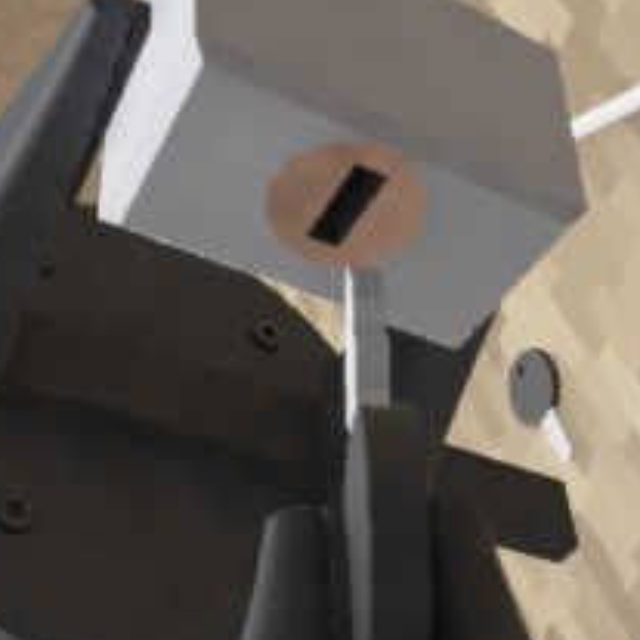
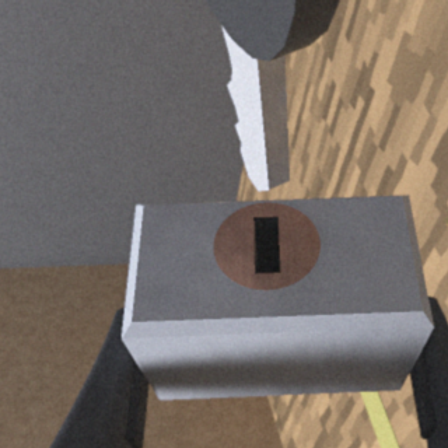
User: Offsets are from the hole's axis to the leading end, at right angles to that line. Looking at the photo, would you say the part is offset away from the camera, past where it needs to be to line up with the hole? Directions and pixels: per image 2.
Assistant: Yes
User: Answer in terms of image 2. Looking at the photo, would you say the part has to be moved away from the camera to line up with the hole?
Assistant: No
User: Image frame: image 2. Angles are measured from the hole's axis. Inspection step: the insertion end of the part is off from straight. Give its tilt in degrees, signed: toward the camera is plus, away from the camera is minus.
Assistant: 2°
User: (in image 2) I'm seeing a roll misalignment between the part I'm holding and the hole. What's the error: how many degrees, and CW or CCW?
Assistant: 26° CCW
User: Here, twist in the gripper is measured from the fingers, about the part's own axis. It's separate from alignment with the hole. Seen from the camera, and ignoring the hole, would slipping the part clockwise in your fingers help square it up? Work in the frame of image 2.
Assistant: No
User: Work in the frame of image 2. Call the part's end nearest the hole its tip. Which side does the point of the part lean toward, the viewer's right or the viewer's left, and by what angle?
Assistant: The viewer's right, 2°
